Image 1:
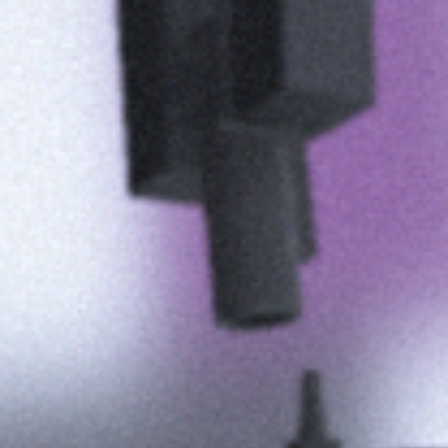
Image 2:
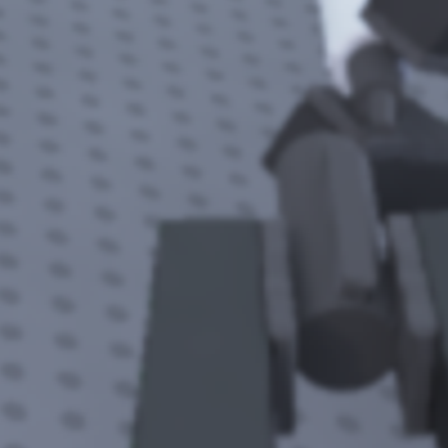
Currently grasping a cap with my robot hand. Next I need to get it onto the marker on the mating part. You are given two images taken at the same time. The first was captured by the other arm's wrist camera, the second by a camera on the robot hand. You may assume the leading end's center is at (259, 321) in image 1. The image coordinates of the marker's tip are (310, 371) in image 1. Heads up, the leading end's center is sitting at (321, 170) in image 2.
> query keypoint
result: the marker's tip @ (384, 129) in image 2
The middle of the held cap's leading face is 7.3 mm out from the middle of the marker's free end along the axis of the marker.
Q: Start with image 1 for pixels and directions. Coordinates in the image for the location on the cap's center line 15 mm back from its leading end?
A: (245, 189)

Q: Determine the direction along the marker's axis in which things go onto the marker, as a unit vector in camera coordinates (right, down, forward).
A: [-0.01, 0.98, -0.21]

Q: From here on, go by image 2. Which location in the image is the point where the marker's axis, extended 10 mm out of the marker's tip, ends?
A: (392, 167)

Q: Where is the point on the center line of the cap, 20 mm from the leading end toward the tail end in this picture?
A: (334, 271)

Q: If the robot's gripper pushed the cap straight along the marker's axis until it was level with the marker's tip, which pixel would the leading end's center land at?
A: (318, 143)

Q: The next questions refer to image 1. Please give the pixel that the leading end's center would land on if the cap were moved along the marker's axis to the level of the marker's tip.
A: (261, 387)

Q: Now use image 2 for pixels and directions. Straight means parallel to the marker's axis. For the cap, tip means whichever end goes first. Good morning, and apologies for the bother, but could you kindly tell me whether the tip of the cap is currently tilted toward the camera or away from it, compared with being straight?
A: Toward

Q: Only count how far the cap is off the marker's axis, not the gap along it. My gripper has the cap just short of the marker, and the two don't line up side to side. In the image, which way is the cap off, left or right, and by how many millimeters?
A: Left, 7.4 mm

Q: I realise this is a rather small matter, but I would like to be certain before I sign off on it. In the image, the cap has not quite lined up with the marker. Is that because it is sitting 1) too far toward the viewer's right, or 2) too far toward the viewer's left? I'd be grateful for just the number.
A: 2

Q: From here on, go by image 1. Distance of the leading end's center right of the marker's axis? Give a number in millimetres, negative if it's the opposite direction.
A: -5.2

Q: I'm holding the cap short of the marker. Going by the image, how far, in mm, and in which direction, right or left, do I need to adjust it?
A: 5.2 mm, right
